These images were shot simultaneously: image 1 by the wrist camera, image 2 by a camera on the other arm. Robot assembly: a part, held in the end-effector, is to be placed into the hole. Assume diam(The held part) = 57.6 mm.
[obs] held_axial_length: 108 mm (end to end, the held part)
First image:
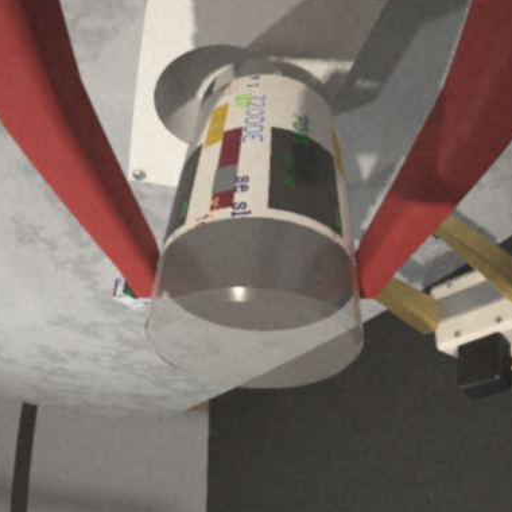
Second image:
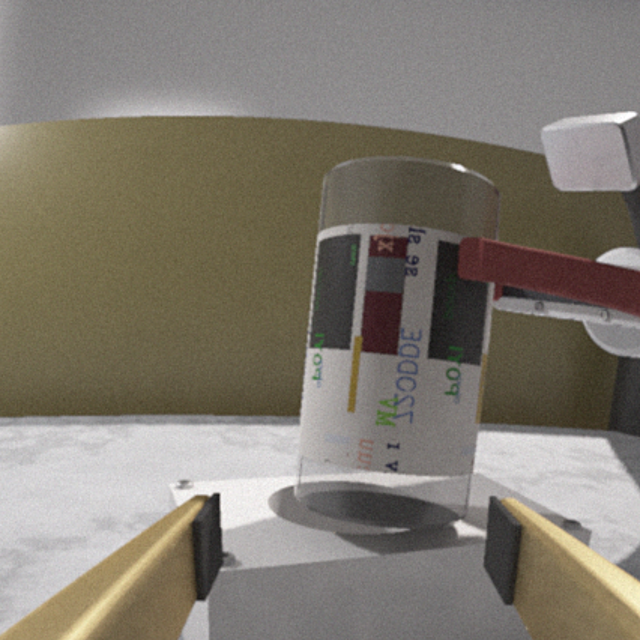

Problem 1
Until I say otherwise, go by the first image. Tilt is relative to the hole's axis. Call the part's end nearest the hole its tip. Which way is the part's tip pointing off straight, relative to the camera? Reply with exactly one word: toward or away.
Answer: away
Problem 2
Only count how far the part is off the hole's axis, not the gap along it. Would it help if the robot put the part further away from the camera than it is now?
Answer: No
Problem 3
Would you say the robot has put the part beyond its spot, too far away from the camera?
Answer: Yes
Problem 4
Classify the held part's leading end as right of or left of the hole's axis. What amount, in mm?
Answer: right, 19.7 mm
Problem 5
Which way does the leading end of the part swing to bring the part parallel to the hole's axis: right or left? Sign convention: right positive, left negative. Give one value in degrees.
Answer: -4
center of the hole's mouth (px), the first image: (221, 103)
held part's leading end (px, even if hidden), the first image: (267, 115)
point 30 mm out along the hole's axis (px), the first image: (217, 150)
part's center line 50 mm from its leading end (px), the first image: (262, 195)
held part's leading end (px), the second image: (380, 507)
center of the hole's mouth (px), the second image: (349, 504)
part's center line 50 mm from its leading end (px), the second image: (396, 356)
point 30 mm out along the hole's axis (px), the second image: (355, 422)
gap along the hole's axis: 5.1 mm
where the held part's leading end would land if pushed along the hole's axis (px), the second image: (379, 522)
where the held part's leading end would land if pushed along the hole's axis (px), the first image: (266, 108)
